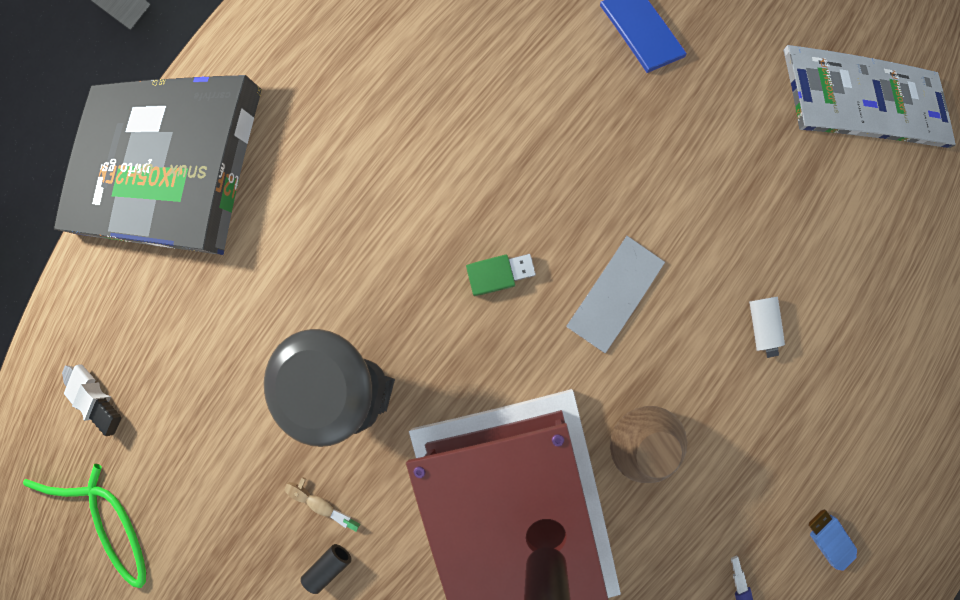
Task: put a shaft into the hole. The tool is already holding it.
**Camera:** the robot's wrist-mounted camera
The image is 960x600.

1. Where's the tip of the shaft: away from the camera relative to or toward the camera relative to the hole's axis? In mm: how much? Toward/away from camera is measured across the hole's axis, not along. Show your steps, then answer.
Tip at (546, 565), hole at (546, 537)
Gap along the axis ≈ 25.6 mm
Pushed straight in, it lands at (545, 542)
Its miss has a component of 5.1 px away from the camera
Scale that way ≈ 1.98 px/mm
Offset = 5.1 / 1.98 = 2.6 mm
Answer: 2.6 mm away
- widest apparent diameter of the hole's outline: 41 px
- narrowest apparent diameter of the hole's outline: 36 px
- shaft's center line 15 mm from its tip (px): (546, 580)
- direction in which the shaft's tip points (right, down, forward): [0.10, 0.07, 0.99]
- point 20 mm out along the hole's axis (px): (546, 554)
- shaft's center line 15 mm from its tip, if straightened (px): (546, 580)
